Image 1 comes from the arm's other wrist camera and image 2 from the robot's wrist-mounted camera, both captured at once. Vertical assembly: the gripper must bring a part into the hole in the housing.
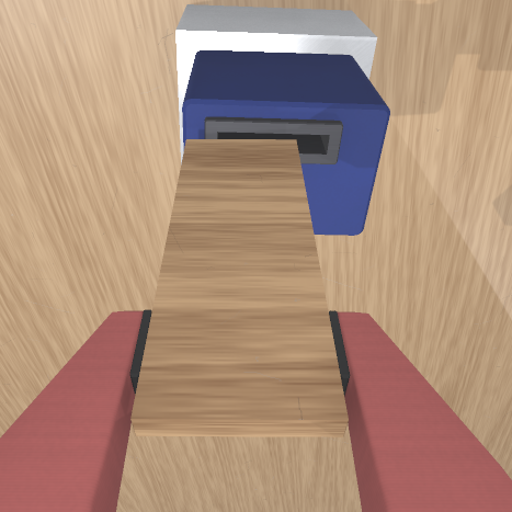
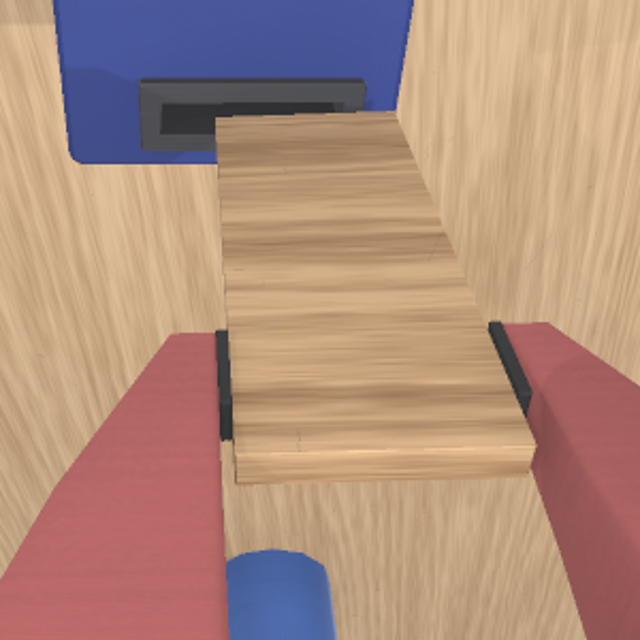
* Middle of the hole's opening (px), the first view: (272, 143)
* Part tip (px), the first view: (241, 146)
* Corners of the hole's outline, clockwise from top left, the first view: (216, 131), (329, 135), (326, 154), (216, 151)
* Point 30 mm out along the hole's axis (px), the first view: (280, 194)
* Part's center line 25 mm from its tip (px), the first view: (241, 193)
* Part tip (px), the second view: (304, 126)
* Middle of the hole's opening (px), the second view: (251, 119)
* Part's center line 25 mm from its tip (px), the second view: (319, 190)
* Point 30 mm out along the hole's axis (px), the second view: (258, 203)
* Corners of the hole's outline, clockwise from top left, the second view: (159, 103), (344, 102), (340, 134), (160, 134)
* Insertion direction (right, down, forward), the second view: [0.01, -0.65, 0.76]
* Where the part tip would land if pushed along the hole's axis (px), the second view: (302, 119)
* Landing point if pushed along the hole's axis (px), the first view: (241, 142)
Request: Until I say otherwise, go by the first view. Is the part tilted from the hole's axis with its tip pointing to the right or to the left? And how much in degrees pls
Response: 1° right
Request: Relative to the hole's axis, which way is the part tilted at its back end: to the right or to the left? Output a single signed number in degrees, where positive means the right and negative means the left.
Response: -1
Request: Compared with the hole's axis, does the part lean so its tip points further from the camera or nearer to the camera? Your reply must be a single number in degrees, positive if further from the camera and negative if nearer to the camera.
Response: -3
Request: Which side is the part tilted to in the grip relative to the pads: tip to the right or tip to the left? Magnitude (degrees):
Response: 0°
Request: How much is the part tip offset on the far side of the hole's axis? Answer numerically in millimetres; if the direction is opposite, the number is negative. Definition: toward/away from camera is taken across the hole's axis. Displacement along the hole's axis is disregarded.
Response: -1.4
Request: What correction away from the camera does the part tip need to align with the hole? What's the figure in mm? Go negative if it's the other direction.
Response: 1.4
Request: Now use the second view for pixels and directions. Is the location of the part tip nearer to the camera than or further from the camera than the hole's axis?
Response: Further
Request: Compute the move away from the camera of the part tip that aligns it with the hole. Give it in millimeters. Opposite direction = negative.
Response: -1.9
